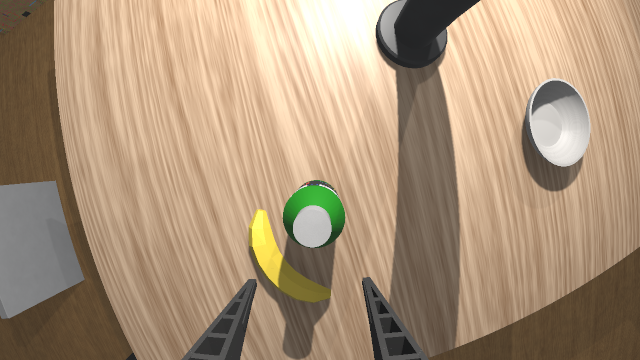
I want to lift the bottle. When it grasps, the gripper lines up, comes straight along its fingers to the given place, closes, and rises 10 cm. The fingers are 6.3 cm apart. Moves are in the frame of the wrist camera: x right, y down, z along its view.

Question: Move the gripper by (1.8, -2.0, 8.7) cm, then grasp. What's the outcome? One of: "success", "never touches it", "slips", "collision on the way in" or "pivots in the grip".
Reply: collision on the way in
